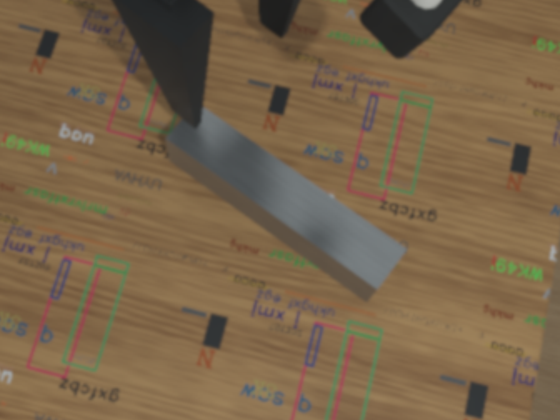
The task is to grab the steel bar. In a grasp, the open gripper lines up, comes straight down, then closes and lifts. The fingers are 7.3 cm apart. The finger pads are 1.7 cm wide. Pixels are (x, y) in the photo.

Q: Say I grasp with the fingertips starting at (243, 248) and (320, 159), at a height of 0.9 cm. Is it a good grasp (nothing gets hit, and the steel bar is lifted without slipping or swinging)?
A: Yes
